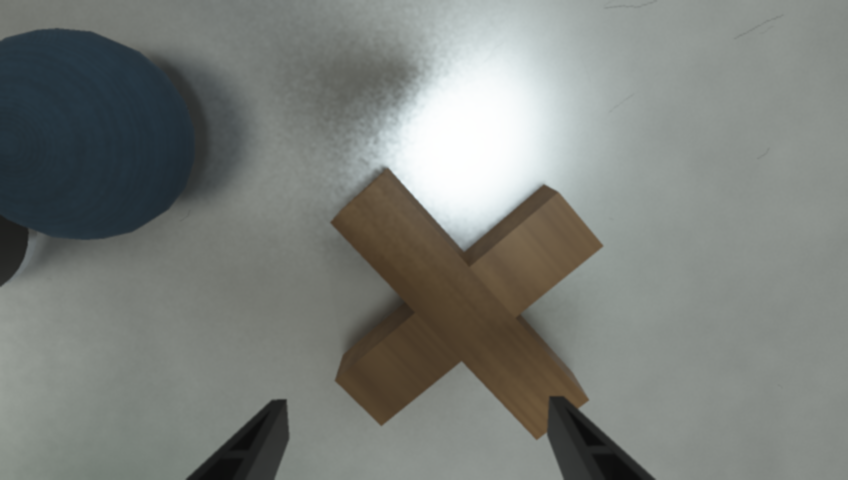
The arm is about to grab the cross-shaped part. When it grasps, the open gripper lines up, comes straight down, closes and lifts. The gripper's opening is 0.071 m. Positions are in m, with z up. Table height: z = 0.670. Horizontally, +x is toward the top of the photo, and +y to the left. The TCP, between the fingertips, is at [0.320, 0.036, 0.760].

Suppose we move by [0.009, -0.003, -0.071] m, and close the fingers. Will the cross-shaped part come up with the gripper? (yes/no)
no

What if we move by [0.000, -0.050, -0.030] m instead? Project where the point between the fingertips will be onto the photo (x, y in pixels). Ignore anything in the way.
[570, 364]

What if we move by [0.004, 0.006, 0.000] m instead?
[396, 403]

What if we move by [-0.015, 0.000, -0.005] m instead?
[418, 454]

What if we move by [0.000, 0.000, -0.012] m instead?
[418, 394]

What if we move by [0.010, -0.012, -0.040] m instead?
[452, 327]

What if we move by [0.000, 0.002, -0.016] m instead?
[410, 388]

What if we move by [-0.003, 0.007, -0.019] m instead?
[394, 392]

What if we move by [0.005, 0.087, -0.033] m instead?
[155, 349]
